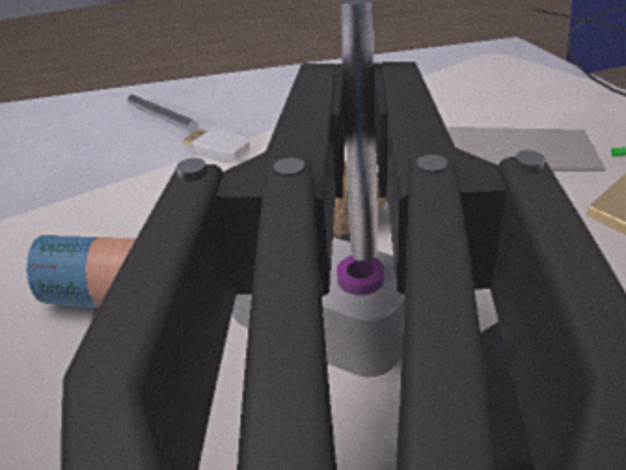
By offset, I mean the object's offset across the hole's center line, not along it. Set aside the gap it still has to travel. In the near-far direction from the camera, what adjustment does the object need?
Move it nearer the camera.

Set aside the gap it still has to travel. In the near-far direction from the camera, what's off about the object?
It's too far from the camera.

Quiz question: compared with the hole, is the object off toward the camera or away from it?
Away from it

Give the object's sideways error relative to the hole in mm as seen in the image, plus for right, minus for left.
+1.2 mm

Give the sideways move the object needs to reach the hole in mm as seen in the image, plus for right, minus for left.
-1.2 mm

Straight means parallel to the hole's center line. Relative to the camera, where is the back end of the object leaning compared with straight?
Away from the camera

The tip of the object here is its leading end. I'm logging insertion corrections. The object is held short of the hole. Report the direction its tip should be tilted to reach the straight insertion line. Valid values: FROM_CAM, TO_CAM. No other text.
FROM_CAM

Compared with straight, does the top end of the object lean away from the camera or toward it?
away
